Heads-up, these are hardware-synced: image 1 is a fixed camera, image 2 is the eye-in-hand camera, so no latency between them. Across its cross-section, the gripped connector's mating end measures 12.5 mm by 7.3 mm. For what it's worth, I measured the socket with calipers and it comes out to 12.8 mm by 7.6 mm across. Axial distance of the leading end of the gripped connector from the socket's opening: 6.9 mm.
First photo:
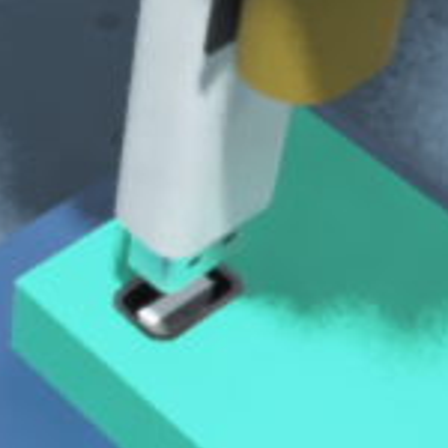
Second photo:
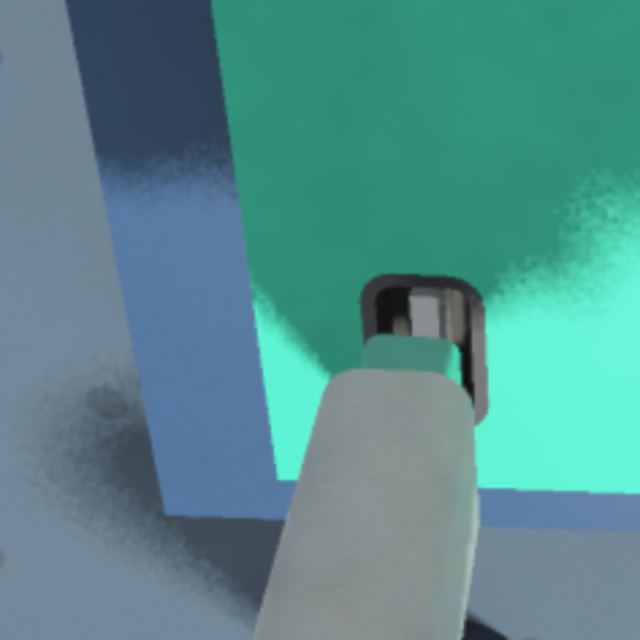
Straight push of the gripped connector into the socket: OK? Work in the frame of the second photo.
Yes. It's lined up and straight, so guide it straight in.

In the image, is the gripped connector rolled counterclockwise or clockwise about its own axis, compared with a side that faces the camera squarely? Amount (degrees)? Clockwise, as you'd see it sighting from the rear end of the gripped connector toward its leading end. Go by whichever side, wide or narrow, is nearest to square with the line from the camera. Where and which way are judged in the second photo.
13° counterclockwise
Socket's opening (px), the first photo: (177, 293)
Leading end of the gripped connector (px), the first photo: (184, 253)
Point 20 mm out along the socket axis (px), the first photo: (198, 173)
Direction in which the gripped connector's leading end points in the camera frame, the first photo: [-0.01, 0.64, 0.77]
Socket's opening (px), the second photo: (426, 354)
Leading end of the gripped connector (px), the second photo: (416, 401)
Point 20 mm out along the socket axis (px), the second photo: (394, 502)
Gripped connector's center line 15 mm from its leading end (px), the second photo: (391, 517)
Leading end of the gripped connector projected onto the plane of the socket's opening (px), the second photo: (426, 353)
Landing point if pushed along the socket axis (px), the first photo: (177, 293)

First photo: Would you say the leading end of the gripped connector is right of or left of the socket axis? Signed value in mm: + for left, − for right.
-0.1
